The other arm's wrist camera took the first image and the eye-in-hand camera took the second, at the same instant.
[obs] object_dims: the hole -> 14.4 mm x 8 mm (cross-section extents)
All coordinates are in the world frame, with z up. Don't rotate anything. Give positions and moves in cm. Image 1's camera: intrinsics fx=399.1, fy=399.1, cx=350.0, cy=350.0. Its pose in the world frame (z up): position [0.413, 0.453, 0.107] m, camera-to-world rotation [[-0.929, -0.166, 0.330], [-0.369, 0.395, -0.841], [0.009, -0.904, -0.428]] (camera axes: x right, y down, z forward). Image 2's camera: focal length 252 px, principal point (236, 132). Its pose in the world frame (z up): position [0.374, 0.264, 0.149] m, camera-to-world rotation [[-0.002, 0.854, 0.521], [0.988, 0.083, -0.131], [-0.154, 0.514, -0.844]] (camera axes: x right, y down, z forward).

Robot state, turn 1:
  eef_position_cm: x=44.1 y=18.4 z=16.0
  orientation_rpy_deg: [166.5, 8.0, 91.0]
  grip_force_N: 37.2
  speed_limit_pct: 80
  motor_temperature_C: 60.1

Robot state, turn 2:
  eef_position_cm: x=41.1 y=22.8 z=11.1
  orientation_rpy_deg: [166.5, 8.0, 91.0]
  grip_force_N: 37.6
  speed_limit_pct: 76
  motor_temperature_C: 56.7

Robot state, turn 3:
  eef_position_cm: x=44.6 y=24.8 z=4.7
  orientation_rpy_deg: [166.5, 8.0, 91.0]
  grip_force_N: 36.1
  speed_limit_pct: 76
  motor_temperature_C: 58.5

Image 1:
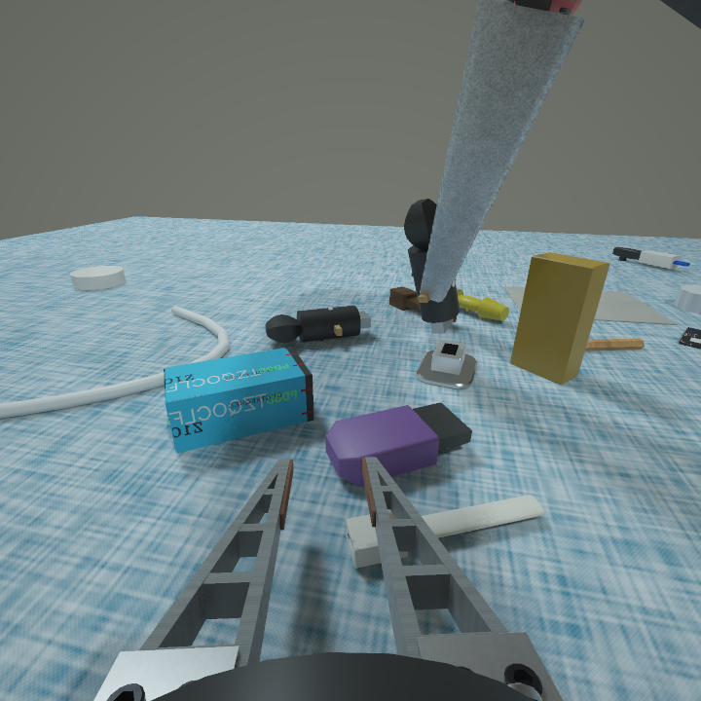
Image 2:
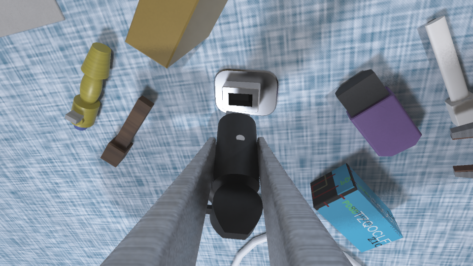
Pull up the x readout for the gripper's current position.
44.6 cm
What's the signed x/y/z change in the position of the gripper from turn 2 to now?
x=3.5 y=2.0 z=-6.4
